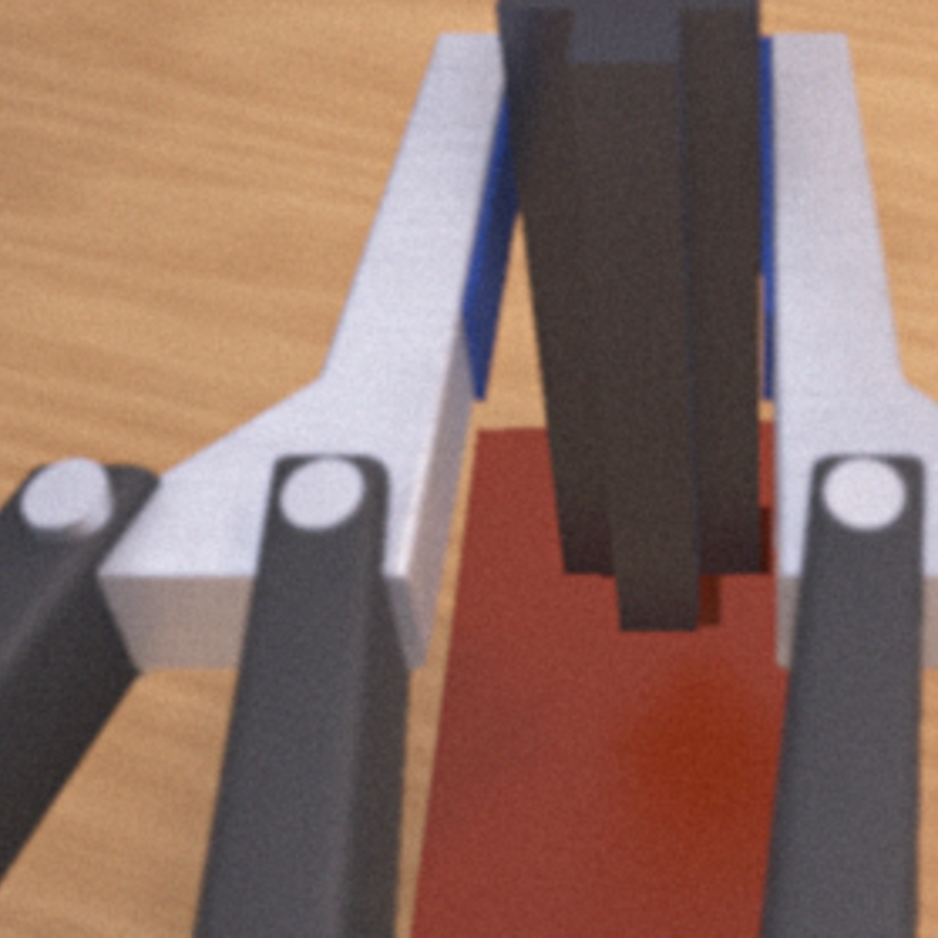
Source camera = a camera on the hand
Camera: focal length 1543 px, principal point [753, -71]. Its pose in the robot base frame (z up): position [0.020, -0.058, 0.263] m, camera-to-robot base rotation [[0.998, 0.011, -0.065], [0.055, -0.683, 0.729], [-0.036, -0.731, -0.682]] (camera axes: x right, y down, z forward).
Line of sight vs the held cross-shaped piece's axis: 33 degrees
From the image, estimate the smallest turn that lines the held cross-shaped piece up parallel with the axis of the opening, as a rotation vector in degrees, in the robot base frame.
[8, -2, 0]
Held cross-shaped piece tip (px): [663, 541]
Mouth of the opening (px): [686, 541]
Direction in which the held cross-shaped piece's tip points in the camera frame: [0.00, 0.82, 0.58]
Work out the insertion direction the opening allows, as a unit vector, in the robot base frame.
[0.00, 0.00, -1.00]
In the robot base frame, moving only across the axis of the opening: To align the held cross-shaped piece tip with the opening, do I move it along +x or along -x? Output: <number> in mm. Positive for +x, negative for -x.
-0.6
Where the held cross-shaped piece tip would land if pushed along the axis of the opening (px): [681, 652]
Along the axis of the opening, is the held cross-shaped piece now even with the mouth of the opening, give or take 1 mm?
No
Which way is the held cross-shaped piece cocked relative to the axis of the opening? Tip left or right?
Left
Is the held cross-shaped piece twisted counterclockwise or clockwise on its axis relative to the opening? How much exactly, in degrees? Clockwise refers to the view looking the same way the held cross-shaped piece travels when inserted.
0 degrees
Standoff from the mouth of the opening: 28.1 mm
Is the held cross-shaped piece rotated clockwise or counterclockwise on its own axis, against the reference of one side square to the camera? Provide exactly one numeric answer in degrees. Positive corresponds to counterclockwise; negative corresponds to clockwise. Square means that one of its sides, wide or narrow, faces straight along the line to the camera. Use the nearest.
-6
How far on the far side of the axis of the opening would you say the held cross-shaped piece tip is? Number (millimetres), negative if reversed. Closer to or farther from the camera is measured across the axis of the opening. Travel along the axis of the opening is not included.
-13.0
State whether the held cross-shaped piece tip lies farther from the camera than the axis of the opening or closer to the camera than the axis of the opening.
Closer
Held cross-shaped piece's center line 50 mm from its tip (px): [643, 196]
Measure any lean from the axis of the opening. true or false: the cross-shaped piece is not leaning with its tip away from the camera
true
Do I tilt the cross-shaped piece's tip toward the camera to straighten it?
No.
